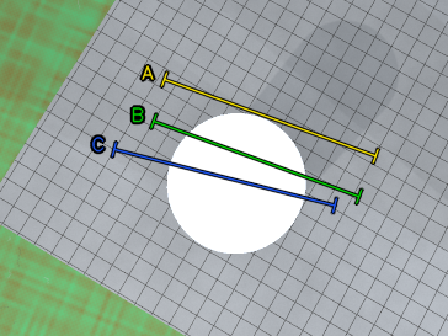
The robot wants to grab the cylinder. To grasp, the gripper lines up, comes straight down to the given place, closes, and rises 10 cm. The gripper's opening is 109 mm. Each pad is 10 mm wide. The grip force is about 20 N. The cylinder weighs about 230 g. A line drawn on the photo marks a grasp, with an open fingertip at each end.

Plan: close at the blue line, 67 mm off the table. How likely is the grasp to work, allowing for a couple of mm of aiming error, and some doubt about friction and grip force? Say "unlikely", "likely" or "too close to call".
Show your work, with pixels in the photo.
Open fingertips: [114, 149] and [334, 205]
Way in: clear.
The fingers overlap it by 28 mm from their tips.
Width at the pads: 57 mm
Once gripped, the pads press on it head-on.
Weight: about 230 g
Center of mass: [248, 177], 2 mm horizontally from the middle of where it's gripped
The pads can hold that.
Answer: likely
